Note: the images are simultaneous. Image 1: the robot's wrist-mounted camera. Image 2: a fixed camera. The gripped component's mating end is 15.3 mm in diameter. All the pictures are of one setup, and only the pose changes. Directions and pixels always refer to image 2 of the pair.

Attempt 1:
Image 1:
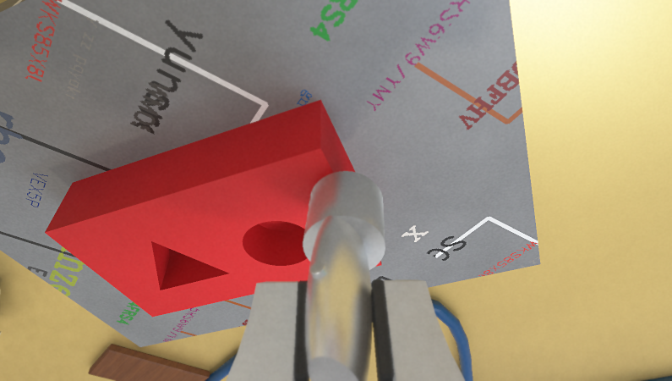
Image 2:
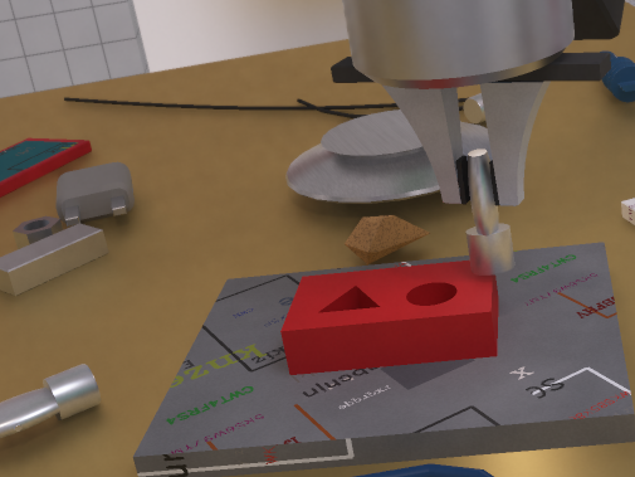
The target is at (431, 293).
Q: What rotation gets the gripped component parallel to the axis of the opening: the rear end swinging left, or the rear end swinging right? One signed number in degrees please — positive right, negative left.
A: 0

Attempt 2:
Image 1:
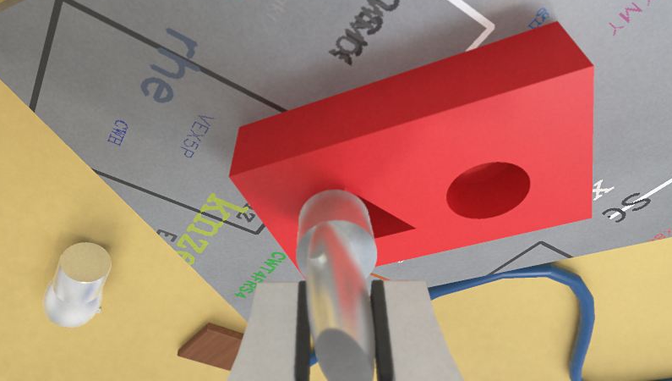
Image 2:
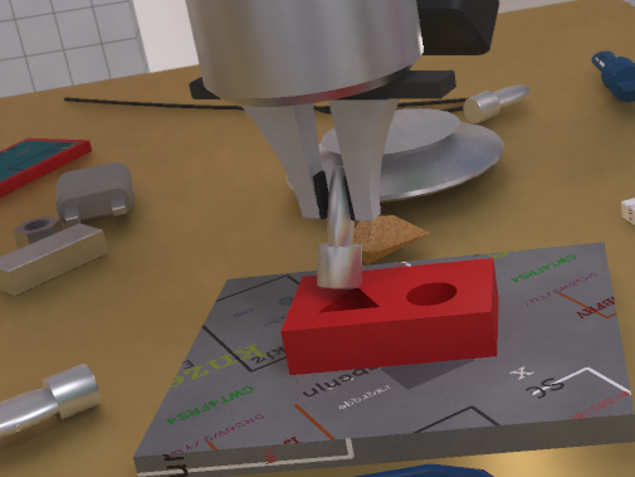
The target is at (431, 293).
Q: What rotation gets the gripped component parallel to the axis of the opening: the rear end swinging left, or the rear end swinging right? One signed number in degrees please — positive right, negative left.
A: -12

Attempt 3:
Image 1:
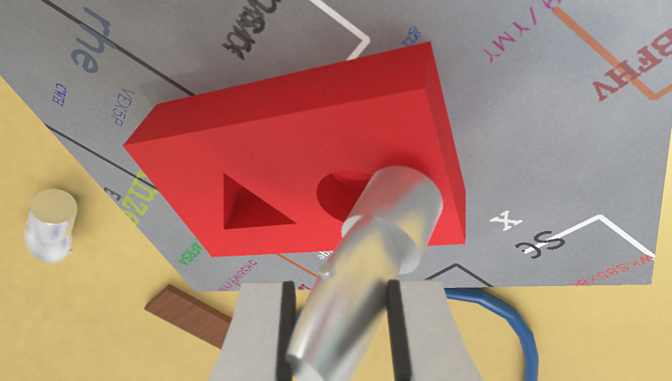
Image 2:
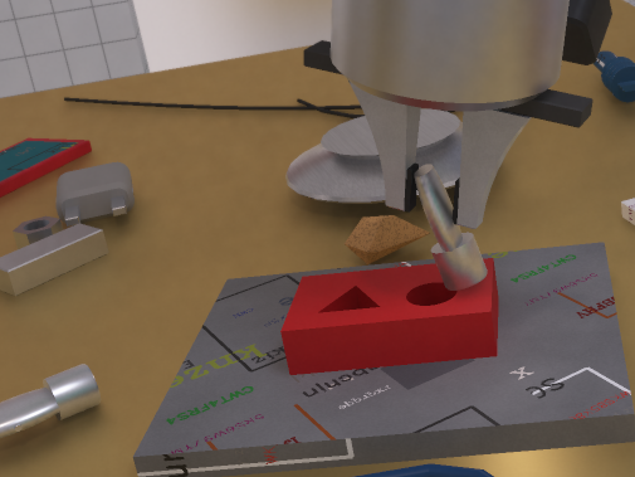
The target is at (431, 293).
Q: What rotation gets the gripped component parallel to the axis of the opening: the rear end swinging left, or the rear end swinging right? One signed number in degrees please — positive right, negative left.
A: 13
